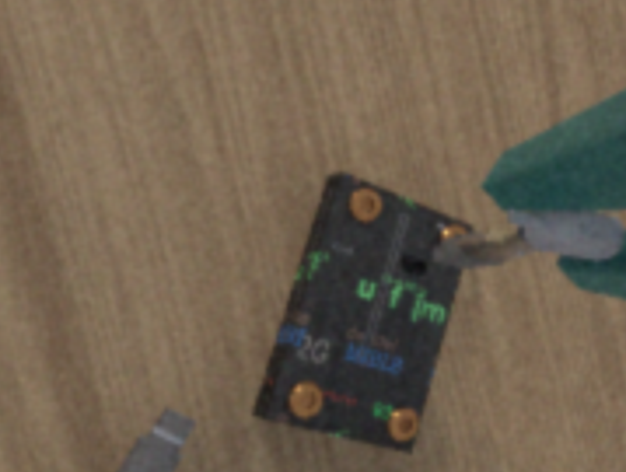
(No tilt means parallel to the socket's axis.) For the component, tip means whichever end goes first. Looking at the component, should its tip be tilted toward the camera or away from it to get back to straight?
toward
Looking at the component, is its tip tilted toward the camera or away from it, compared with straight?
away
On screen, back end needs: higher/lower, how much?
Lower, 3°
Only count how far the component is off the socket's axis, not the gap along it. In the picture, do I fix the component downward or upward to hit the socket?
Fix it downward in the picture.
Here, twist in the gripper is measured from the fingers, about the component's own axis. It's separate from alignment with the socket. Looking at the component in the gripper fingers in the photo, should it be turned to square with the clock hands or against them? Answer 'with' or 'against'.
with
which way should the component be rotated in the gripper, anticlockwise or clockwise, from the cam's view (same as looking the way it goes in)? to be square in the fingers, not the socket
clockwise
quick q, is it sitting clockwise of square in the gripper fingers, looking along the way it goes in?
no
